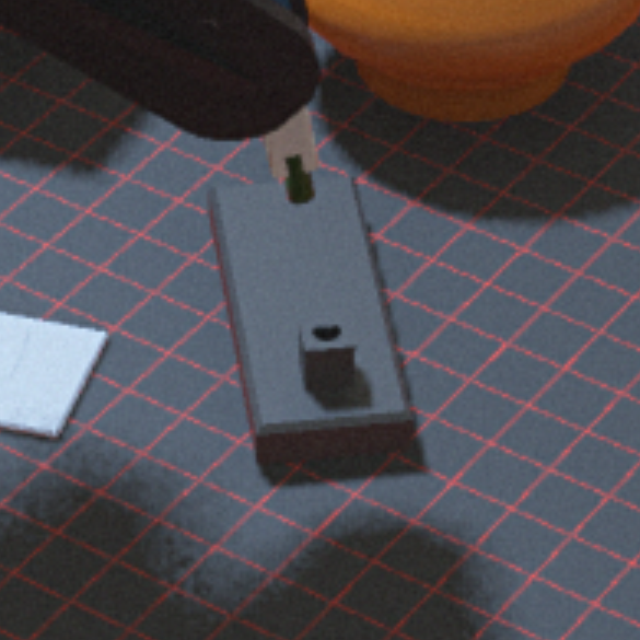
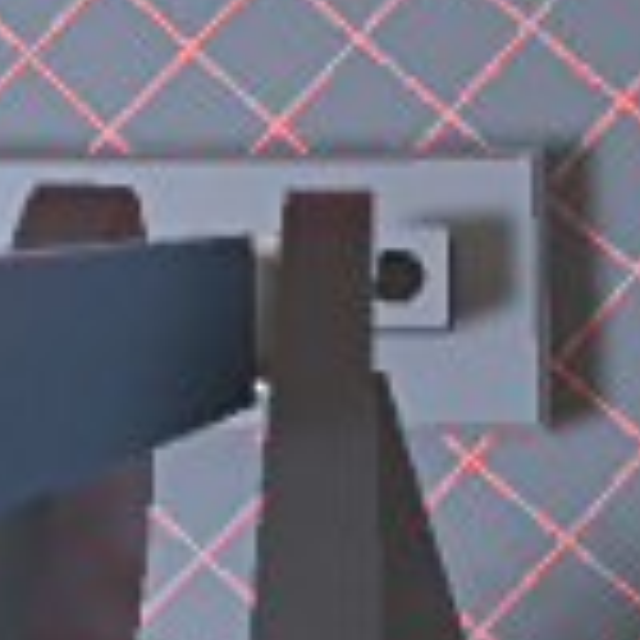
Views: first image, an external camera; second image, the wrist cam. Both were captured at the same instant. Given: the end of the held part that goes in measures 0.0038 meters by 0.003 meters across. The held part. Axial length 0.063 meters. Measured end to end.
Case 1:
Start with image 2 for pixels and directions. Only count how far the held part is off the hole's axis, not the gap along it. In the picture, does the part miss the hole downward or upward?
It misses downward in the picture.
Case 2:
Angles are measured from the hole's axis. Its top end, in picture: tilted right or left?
left
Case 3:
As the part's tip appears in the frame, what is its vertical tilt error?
Tip tilted up
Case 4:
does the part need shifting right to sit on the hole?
yes
